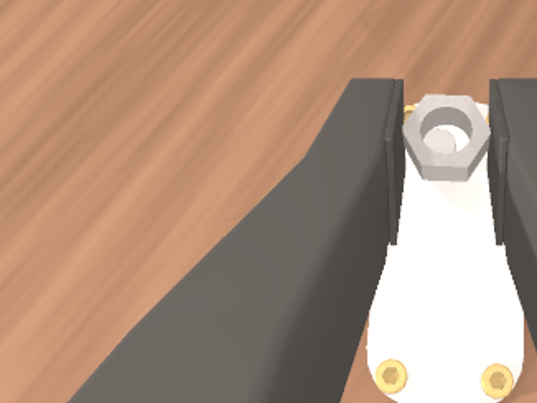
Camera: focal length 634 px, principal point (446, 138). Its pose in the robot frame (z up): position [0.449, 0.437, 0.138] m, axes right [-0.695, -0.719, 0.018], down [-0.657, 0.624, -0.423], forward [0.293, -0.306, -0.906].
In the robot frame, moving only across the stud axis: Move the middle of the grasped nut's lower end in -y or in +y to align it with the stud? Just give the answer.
-y
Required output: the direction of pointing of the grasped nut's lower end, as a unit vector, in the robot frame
[-0.01, -0.01, -1.00]
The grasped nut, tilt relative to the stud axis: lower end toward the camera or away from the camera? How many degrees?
0°
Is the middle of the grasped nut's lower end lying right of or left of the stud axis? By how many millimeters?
Right, 1.6 mm
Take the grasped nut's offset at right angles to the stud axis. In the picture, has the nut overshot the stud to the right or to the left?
It has overshot to the right.
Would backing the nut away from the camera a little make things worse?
No
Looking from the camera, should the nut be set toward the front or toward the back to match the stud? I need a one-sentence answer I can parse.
It should be set toward the back.
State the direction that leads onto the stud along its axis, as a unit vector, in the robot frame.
[0.00, 0.00, -1.00]
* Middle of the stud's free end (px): (437, 144)
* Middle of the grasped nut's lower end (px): (446, 146)
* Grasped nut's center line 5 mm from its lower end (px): (446, 134)
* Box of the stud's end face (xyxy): [420, 128, 455, 160]
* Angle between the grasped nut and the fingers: 50°
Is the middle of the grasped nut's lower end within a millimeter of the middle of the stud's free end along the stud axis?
No
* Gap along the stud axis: 24.4 mm
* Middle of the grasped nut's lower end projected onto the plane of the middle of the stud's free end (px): (444, 195)
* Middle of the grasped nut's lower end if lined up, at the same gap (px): (438, 87)
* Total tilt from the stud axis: 1°
